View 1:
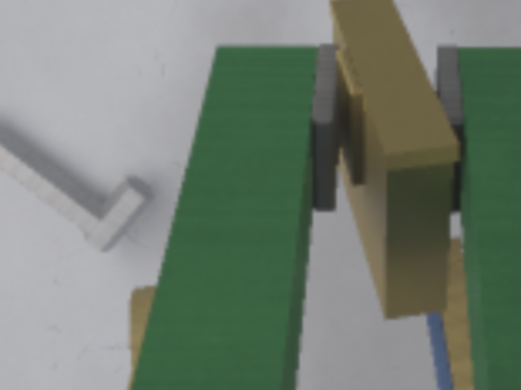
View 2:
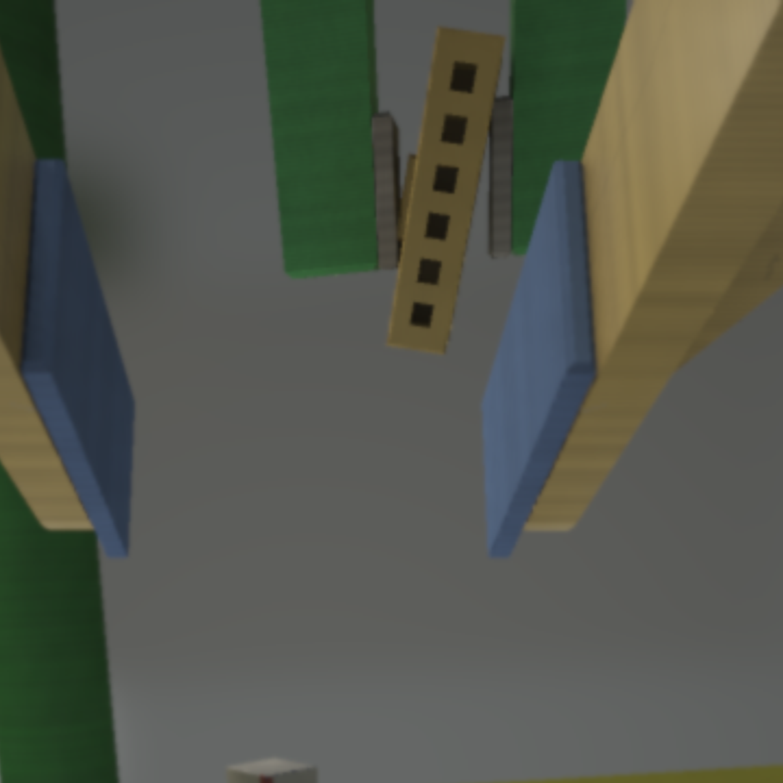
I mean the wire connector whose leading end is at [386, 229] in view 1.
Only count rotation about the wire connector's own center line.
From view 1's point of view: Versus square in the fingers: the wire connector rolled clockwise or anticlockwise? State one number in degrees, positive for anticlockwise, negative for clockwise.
13

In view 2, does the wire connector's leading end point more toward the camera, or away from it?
Toward
